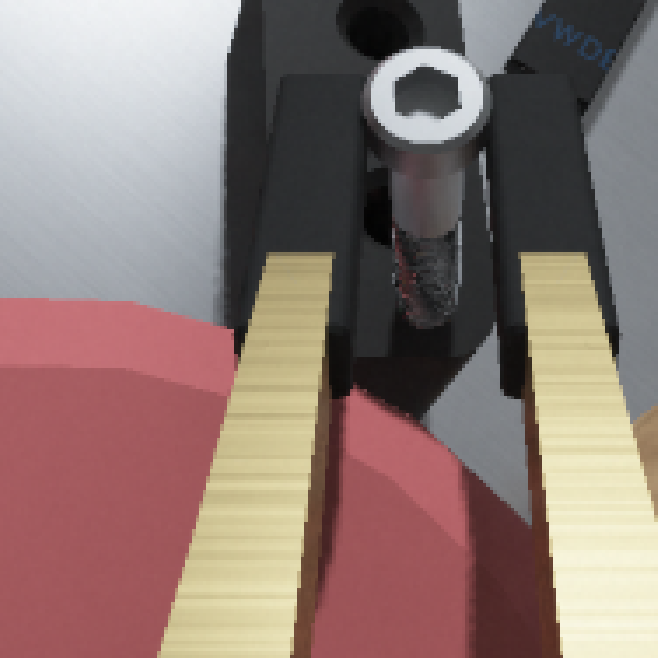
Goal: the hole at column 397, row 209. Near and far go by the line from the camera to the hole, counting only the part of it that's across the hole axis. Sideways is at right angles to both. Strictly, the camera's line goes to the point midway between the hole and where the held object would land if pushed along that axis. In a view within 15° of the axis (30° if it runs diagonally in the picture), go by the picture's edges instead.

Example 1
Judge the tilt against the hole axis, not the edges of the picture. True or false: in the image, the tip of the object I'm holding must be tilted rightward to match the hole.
False
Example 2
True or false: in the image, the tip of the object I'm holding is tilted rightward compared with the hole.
True
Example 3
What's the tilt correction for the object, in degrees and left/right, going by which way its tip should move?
14° left
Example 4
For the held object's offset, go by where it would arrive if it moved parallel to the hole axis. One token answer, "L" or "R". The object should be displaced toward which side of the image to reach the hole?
L
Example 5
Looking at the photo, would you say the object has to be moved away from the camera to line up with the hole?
Yes
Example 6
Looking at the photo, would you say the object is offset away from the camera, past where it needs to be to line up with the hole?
No
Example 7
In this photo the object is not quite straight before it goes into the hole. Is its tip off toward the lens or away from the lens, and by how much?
Away from the lens, 8°
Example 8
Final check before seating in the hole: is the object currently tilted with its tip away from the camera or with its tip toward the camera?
It is tilted with its tip 8° away from the camera.
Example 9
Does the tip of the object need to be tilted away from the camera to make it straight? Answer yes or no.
no
